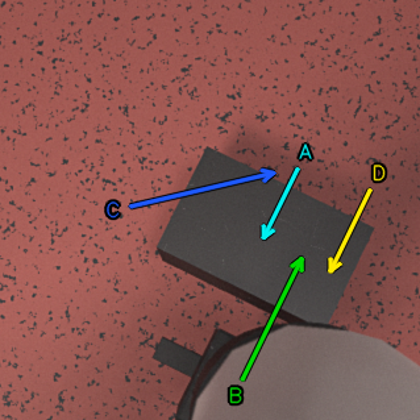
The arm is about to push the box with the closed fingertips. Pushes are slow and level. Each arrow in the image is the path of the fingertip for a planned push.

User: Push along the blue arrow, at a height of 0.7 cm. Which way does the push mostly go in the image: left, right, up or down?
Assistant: right

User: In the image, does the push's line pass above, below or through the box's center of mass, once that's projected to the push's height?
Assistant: Above it

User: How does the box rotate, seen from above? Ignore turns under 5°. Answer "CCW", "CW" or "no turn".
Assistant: CW
